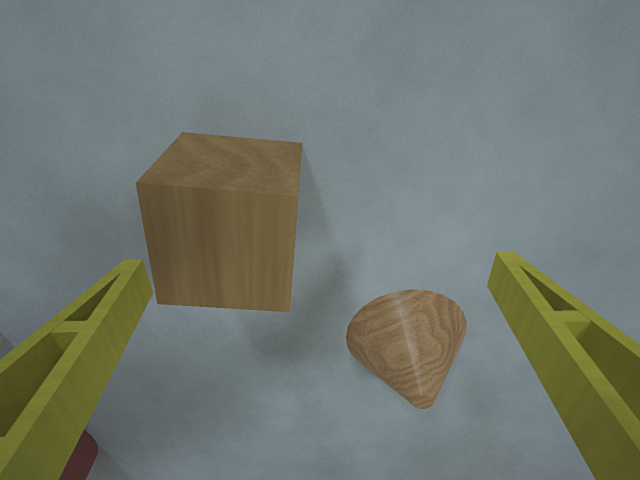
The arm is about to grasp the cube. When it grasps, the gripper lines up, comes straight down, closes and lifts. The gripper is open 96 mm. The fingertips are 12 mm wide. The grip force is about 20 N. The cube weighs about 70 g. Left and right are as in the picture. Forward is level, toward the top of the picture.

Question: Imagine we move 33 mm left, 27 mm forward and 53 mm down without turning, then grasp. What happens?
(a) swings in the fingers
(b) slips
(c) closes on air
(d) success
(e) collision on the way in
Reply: c

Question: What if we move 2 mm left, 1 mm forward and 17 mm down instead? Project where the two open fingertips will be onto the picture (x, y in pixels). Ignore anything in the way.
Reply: [158, 239] and [463, 233]

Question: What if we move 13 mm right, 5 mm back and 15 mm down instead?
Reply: [210, 258] and [509, 251]

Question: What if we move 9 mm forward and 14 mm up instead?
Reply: [117, 283] and [523, 274]

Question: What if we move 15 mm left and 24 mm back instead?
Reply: [117, 337] and [423, 331]

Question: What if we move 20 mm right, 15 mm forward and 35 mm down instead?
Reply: [234, 175] and [520, 169]
